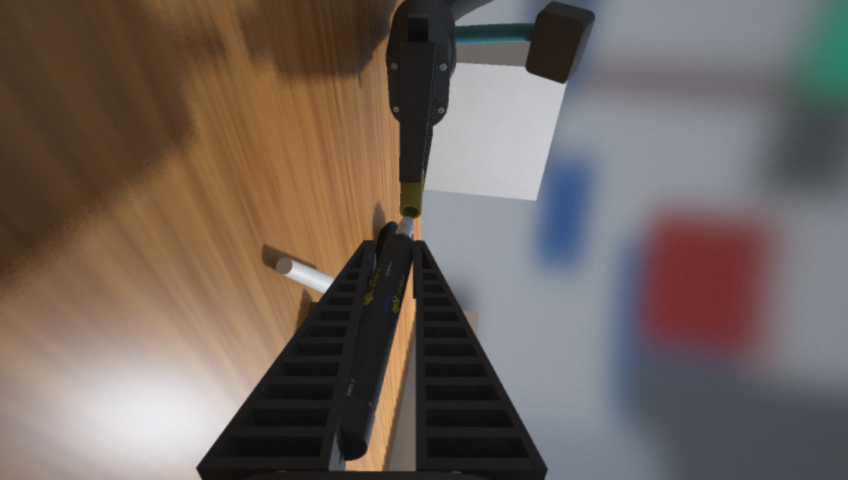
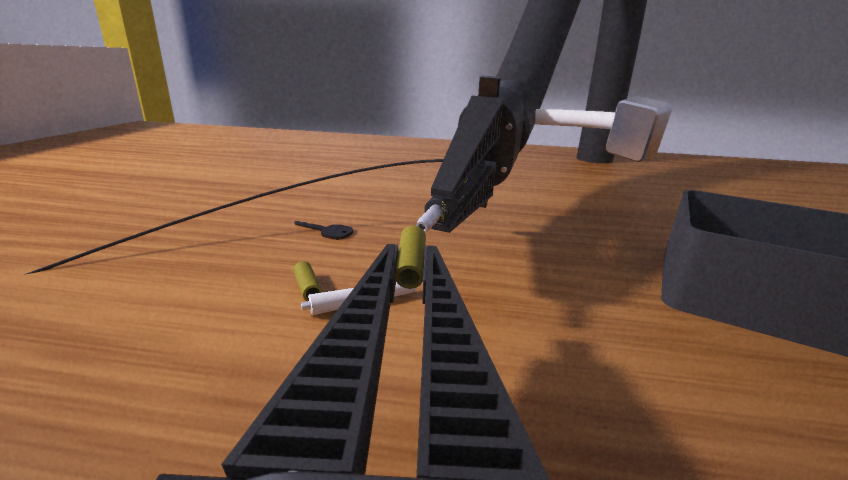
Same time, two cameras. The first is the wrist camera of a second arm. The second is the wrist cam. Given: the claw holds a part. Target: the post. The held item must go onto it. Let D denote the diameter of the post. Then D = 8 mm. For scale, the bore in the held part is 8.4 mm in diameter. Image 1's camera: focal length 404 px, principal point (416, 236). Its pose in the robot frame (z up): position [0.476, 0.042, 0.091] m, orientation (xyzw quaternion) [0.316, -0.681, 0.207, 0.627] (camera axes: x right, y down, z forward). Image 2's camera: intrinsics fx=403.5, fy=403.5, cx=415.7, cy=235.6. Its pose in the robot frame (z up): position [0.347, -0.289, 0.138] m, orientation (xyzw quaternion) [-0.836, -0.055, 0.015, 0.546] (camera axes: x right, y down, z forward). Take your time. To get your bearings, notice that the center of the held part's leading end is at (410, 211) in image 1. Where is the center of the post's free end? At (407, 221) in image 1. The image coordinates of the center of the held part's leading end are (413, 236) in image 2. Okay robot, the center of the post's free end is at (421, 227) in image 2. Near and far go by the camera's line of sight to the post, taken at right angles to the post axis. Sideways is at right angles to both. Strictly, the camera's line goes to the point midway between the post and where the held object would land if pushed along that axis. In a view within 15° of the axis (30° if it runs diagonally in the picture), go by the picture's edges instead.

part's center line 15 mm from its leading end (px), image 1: (412, 192)
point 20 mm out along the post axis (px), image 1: (413, 203)
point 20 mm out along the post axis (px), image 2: (406, 244)
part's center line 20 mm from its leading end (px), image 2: (411, 259)
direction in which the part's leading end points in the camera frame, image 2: [0.05, -0.51, 0.86]
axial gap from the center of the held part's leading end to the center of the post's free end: 10.7 mm
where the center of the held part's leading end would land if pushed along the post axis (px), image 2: (421, 227)
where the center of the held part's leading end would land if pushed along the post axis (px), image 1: (407, 221)
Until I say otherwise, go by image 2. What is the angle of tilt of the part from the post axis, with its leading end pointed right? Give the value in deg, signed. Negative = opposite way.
-17.8
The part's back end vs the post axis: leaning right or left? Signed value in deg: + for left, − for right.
-17.8
